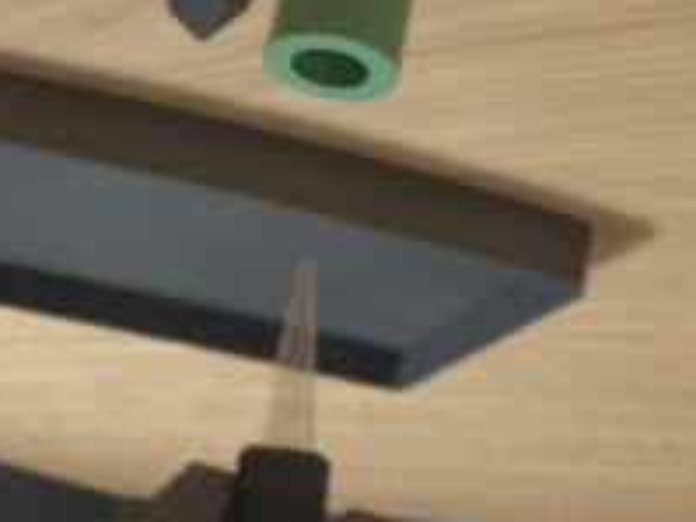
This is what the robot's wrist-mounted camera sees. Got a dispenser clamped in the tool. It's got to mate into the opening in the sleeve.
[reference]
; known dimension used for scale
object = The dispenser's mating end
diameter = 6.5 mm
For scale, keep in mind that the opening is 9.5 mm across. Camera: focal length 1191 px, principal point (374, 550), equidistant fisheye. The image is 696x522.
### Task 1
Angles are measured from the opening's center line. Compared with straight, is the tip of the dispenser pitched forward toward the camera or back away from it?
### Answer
The tip is pitched forward toward the camera.
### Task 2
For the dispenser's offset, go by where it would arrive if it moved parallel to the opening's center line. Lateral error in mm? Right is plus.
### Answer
2 mm
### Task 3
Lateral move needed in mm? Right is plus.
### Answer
-2 mm
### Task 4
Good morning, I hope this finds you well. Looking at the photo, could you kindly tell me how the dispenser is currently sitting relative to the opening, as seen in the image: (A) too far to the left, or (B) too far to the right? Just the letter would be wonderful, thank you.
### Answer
B
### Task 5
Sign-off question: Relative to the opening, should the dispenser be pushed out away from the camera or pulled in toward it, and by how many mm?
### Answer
In toward the camera, 3 mm
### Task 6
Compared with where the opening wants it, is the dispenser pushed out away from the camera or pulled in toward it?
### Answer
Pushed out
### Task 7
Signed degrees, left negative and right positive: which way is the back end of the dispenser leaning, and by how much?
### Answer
+3.8°
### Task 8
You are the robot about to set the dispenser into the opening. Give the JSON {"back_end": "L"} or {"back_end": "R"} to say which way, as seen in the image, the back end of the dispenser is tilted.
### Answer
{"back_end": "R"}
